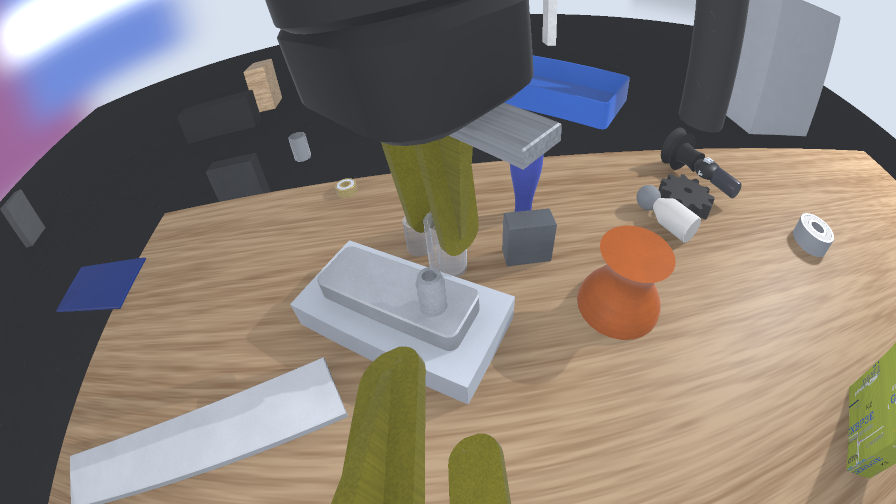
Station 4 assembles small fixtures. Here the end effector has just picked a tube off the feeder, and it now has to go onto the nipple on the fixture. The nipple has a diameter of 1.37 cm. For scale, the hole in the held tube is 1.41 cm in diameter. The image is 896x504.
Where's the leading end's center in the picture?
[448, 262]

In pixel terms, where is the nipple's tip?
[429, 275]

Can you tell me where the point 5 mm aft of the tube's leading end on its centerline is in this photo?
[447, 255]

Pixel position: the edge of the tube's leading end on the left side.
[429, 265]

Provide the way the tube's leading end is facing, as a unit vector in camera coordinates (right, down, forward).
[0.08, 0.72, 0.69]

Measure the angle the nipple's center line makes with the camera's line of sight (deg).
42.7

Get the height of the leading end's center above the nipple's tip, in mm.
0

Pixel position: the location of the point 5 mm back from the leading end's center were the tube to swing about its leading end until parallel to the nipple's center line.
[447, 255]

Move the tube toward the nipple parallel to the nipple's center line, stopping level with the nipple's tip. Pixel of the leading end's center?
[448, 263]

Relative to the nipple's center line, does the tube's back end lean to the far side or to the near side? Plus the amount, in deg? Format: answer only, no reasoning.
0.0°

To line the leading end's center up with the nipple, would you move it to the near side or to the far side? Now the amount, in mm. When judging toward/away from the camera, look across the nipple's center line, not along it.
7 mm to the near side

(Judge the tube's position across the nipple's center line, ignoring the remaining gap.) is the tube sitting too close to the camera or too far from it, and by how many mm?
too far from the camera, 7 mm

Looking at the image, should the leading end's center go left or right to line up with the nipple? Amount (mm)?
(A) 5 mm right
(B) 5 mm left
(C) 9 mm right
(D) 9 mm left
D

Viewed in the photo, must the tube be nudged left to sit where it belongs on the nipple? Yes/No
Yes
